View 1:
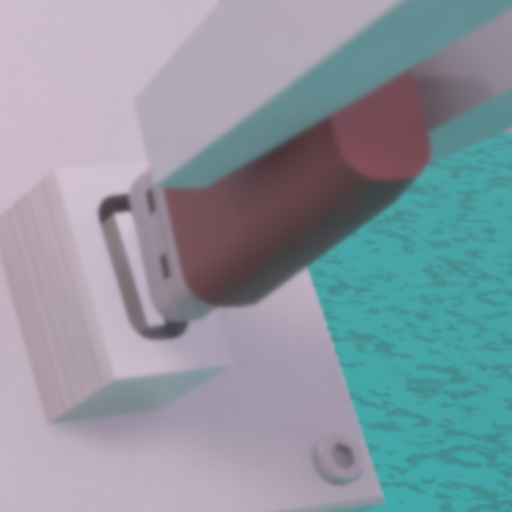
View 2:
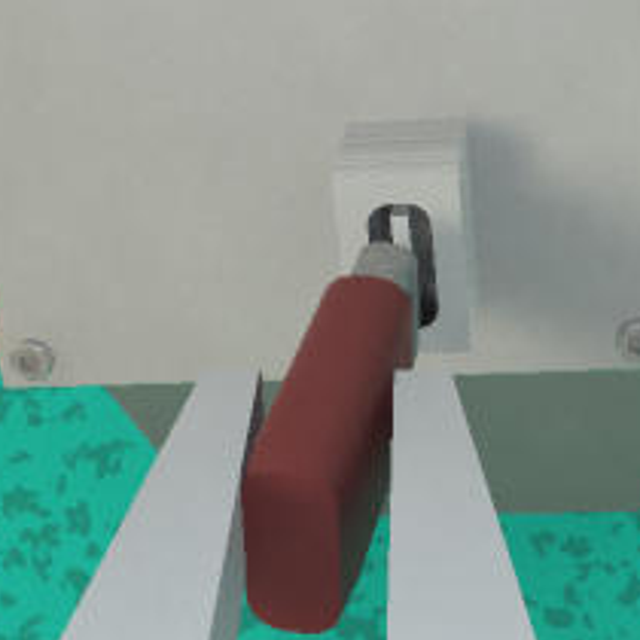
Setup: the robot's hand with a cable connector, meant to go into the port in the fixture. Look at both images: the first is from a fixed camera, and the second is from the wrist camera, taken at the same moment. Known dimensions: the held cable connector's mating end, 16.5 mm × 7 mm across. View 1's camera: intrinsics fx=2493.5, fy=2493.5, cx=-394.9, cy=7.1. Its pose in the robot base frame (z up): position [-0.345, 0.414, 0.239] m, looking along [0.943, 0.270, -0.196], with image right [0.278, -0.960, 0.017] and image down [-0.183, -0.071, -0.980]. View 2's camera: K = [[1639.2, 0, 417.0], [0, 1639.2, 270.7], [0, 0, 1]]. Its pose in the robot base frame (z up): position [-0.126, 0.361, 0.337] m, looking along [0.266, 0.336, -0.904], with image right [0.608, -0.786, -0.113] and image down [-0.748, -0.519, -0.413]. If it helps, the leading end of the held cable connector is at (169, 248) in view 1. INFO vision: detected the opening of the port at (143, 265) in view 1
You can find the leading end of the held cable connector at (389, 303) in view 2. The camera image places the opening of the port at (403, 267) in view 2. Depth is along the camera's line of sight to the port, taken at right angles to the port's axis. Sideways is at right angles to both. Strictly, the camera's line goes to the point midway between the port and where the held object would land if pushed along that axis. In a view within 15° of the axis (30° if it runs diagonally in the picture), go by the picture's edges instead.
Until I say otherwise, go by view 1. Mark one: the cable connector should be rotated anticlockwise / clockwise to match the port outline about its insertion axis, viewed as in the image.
anticlockwise

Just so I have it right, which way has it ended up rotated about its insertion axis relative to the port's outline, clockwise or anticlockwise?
Clockwise

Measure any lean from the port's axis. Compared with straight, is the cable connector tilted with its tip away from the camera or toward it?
It's tilted with its tip away from the camera.

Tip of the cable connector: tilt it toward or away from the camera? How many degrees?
Toward, 6°

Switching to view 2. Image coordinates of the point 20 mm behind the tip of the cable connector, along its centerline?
(351, 399)

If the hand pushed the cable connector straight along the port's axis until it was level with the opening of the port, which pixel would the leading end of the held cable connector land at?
(394, 273)

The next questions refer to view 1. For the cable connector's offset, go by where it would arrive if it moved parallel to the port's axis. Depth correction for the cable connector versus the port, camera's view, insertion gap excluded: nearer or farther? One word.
farther

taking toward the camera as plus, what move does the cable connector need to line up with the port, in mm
-1.3 mm

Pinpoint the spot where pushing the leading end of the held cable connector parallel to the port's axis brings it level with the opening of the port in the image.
(136, 272)

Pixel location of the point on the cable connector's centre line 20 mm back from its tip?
(247, 182)

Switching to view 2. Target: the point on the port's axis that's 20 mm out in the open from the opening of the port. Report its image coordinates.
(388, 354)

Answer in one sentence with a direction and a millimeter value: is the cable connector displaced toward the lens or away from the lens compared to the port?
It is displaced 0.9 mm away from the lens.
